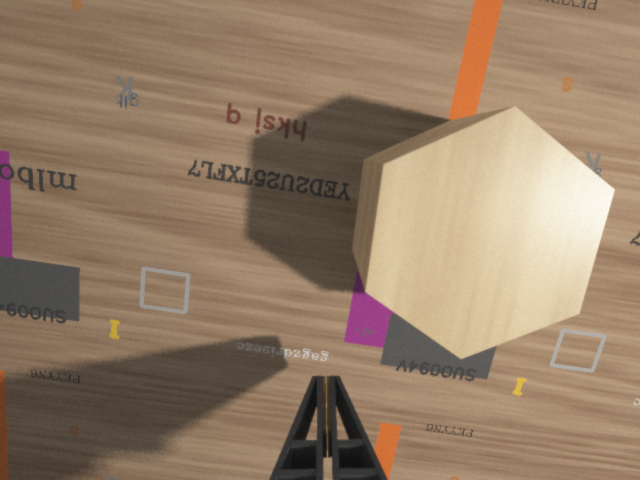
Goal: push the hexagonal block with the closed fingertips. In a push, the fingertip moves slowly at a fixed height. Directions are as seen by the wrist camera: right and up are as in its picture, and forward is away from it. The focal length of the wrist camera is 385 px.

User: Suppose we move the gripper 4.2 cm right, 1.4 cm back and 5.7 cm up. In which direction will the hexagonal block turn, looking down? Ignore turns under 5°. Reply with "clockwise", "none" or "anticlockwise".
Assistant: none

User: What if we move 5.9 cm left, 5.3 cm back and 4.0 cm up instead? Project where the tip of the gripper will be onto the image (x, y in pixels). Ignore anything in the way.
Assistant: (18, 286)

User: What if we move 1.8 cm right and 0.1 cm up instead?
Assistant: (379, 387)

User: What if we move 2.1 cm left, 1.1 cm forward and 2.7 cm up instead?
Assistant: (267, 301)
